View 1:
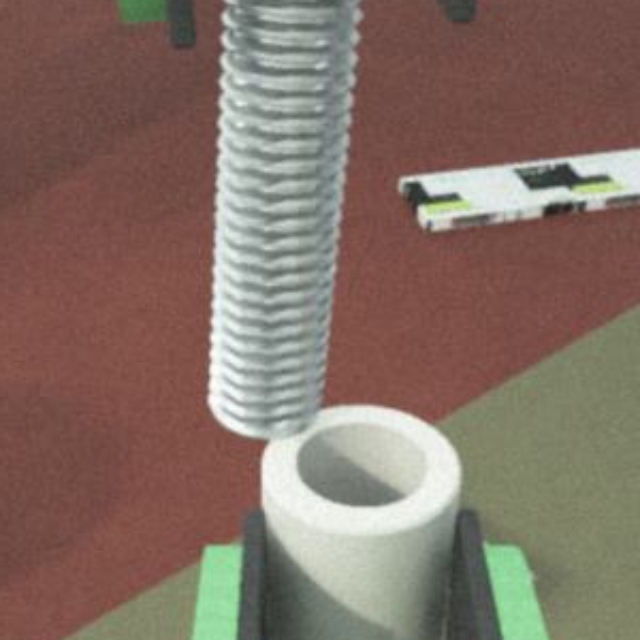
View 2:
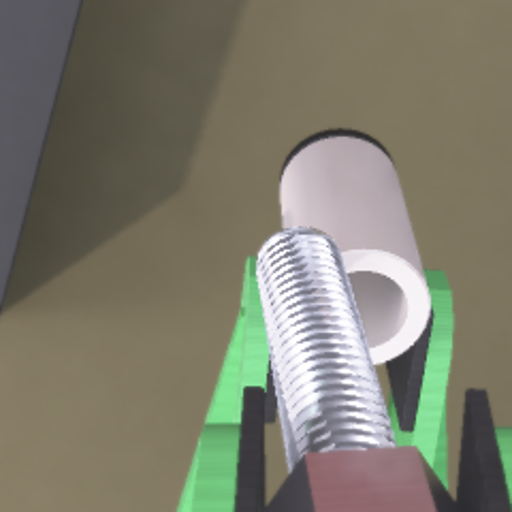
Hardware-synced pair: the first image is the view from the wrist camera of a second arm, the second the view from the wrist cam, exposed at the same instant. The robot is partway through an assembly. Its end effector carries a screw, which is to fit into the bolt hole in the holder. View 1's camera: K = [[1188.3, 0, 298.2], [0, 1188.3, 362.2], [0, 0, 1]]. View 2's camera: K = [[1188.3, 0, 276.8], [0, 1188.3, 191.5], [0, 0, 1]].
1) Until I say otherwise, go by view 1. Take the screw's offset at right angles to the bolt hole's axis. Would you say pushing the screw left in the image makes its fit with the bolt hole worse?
Yes

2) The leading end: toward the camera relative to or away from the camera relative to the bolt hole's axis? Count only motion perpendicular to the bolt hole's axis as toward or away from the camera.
Away

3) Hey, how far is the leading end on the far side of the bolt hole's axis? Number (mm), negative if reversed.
7.7

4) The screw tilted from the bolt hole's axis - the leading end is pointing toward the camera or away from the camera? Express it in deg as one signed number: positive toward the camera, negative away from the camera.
1

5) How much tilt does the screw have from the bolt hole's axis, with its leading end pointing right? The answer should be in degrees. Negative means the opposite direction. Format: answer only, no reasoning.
-4

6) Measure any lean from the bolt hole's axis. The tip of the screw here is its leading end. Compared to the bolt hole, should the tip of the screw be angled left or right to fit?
Right.
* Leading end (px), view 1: (265, 407)
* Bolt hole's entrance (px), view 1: (361, 463)
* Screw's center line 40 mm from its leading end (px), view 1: (290, 34)
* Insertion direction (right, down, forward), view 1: [-0.01, 0.82, 0.57]
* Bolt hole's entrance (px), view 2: (360, 311)
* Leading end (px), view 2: (298, 262)
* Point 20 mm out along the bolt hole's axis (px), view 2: (376, 400)
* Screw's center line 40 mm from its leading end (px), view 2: (342, 456)
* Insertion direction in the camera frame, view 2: [-0.04, -0.47, 0.88]
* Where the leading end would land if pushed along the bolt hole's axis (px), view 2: (298, 258)
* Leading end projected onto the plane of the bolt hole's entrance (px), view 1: (265, 414)

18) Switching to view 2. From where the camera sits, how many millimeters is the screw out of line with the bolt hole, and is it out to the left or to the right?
7.6 mm, to the left

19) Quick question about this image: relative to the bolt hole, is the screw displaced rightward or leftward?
It's displaced leftward.
